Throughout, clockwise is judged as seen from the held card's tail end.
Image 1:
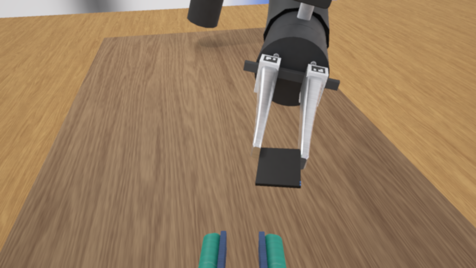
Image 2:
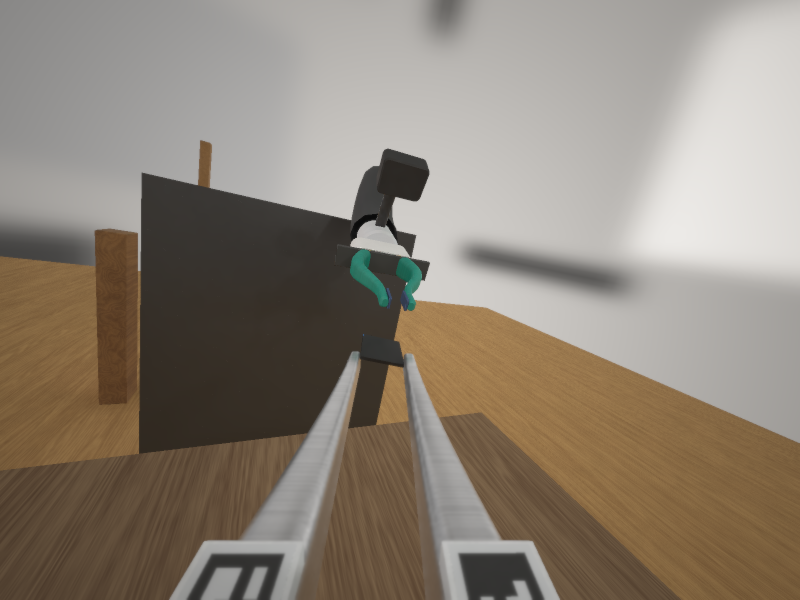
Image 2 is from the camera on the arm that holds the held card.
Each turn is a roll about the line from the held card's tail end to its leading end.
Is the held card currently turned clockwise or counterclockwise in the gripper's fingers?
clockwise
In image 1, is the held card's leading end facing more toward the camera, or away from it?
toward
